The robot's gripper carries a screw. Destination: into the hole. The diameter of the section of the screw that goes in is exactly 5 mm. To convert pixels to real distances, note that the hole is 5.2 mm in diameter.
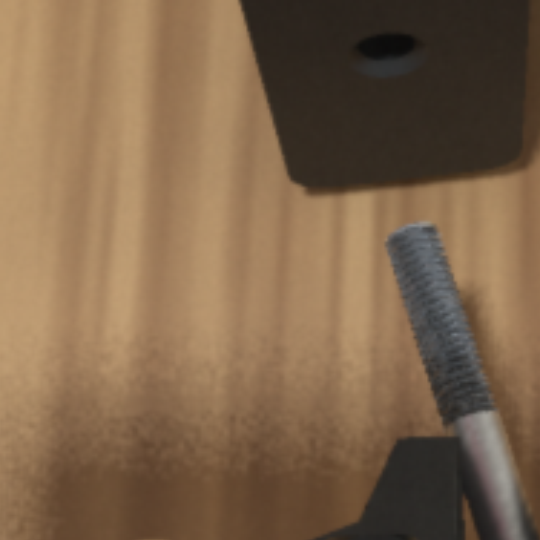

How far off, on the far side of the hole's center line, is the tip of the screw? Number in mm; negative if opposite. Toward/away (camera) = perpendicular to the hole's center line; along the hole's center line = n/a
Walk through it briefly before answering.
Leading end at (411, 235), hole at (388, 55)
Gap along the axis ≈ 17.3 mm
Pushed straight in, it lands at (389, 59)
Its miss has a component of 3.9 px further from the camera
Scale that way ≈ 5.86 px/mm
Offset = 3.9 / 5.86 = 0.7 mm
Final answer: 0.7
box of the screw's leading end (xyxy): [384, 221, 437, 249]
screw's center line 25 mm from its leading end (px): (497, 501)
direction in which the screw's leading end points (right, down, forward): [-0.30, -0.91, 0.28]
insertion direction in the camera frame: [-0.13, -0.95, 0.28]
